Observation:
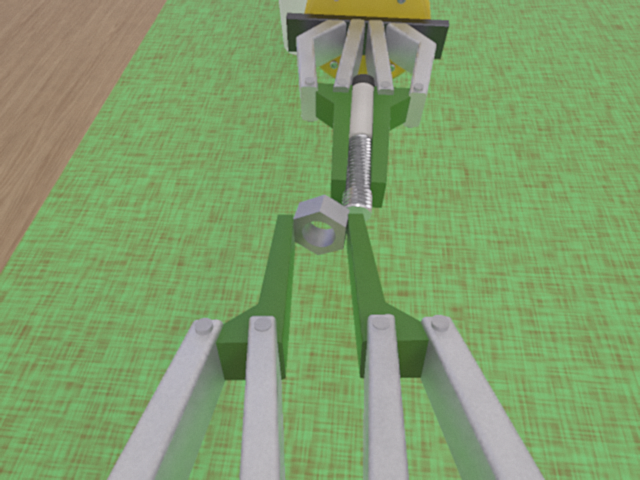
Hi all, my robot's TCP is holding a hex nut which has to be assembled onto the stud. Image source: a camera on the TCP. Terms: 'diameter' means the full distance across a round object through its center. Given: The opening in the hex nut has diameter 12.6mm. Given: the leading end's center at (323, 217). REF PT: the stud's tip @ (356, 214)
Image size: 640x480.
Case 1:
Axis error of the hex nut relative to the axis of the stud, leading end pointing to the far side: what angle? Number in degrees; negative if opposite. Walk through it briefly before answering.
If it were straight, the hex nut would be seen about 52° from end-on
It's seen about 41° from end-on
Its rear end leans 52 - 41 = 11° to the near side, so its leading end points to the far side
Answer: +11
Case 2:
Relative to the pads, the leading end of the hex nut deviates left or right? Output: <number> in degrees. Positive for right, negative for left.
+12
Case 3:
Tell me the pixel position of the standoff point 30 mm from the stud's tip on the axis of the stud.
(353, 282)
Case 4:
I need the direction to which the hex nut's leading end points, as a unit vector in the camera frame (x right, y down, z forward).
[0.19, -0.67, 0.72]
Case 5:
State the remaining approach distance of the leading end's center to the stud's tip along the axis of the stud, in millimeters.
2.4 mm
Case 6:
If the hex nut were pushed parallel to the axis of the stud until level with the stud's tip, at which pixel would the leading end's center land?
(324, 212)
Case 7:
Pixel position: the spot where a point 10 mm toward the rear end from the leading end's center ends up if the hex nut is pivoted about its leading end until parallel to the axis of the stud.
(321, 238)
